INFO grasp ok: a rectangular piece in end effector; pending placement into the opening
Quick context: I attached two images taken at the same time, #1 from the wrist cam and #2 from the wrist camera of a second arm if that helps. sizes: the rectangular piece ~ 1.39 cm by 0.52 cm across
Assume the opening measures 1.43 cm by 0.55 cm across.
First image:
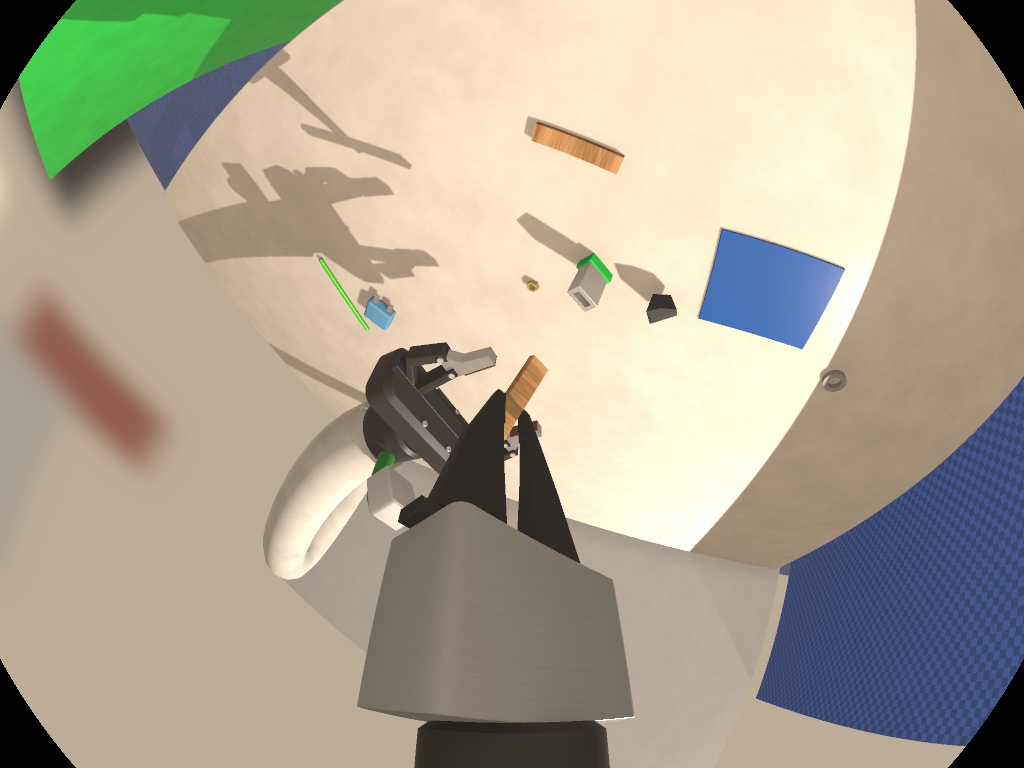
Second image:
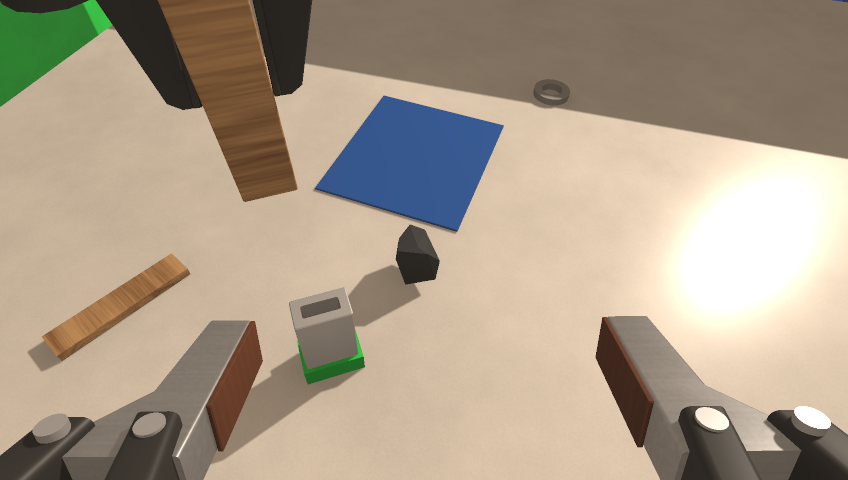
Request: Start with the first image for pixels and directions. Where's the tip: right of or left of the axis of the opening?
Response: Left

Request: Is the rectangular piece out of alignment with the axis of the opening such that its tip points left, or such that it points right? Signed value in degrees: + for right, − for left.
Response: 6

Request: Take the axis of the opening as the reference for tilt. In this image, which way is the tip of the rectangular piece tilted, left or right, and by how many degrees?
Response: Right, 6 degrees

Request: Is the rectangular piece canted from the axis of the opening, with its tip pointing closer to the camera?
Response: Yes
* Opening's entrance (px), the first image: (581, 299)
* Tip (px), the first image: (539, 363)
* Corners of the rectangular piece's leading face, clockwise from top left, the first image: (529, 356), (534, 354), (548, 370), (543, 370)
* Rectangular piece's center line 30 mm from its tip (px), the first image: (514, 401)
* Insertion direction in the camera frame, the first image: [0.41, -0.76, 0.50]
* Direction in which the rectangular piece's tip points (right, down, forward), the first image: [0.51, -0.77, 0.39]
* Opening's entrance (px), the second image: (320, 307)
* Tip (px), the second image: (269, 188)
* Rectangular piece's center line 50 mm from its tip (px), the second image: (209, 12)
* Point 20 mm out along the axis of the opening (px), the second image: (313, 275)
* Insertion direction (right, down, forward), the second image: [-0.03, 0.64, 0.77]
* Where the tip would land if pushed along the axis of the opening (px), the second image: (306, 321)
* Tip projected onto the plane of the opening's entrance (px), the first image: (572, 295)

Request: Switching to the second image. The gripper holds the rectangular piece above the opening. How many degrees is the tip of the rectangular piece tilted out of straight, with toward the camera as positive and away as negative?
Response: -9°

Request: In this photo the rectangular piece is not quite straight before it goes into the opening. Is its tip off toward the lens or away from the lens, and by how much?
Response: Away from the lens, 9°
